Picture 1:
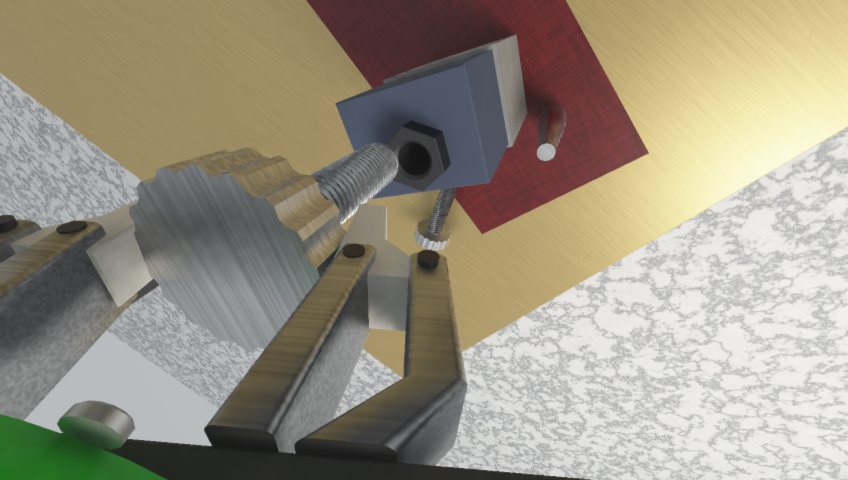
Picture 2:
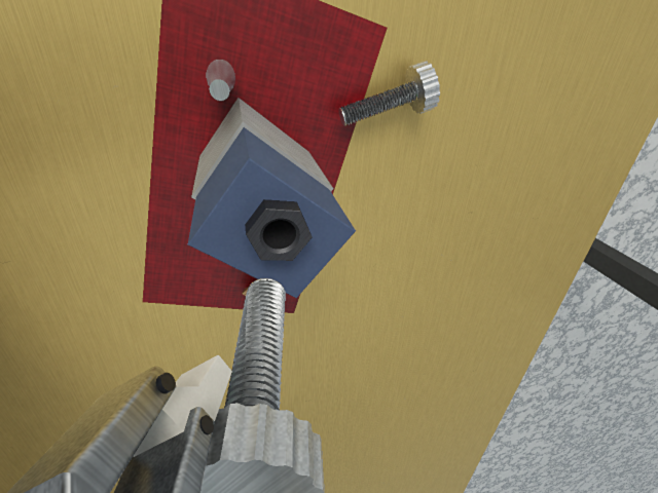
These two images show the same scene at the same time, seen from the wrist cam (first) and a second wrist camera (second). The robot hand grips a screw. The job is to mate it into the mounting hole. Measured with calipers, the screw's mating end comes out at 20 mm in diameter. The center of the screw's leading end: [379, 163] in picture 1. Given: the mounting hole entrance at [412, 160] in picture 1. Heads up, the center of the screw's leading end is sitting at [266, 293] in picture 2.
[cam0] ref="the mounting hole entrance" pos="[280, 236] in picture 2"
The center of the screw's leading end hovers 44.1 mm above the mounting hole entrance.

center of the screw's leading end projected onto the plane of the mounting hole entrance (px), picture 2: [259, 248]
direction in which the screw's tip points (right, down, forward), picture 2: [-0.06, -0.52, 0.85]
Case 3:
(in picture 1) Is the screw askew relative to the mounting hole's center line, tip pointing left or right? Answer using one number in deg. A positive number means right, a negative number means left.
-6.2
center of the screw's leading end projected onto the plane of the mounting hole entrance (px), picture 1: [413, 136]
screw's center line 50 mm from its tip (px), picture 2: [256, 370]
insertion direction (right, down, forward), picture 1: [0.35, -0.54, 0.77]
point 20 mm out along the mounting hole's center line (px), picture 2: [284, 253]
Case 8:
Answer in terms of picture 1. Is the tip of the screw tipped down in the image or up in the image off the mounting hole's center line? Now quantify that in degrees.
down, 7.3°
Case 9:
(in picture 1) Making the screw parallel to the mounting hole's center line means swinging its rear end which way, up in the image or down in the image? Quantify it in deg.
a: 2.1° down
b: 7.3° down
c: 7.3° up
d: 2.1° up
b
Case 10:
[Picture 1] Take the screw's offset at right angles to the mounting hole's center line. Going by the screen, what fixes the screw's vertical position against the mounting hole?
Bring it lower
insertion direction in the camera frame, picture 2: [-0.22, -0.52, 0.82]
